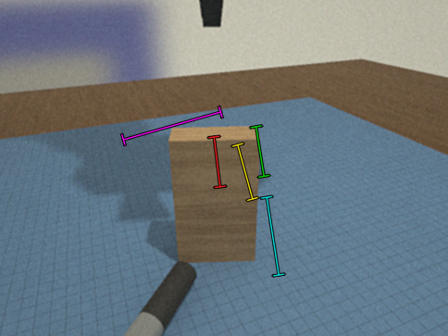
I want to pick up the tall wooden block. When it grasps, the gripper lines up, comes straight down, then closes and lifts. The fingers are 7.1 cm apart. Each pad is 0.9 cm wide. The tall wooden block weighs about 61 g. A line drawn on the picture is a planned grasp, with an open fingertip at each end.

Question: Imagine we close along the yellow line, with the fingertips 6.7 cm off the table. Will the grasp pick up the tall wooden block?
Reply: Yes
